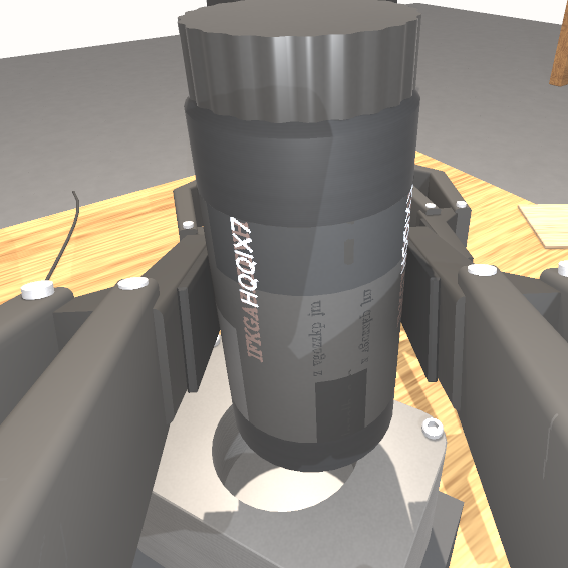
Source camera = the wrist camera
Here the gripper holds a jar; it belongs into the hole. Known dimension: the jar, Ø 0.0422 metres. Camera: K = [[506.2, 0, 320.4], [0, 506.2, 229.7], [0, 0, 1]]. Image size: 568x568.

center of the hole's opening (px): (286, 437)
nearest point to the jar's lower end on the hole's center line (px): (282, 394)
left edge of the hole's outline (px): (212, 444)
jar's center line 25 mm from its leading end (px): (311, 334)
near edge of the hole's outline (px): (289, 511)
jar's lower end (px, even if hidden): (313, 403)
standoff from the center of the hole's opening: 19.0 mm
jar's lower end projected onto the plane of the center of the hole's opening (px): (315, 447)

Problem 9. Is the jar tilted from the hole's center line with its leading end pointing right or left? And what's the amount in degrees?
0°

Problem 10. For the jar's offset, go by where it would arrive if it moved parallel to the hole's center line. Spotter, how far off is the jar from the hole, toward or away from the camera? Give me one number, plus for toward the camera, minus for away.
+4.0 mm

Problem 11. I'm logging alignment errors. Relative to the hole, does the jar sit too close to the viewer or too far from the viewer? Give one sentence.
It sits too close to the viewer.
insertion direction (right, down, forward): [0.02, 0.85, 0.53]
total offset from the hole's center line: 9.1 mm
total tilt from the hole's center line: 0°
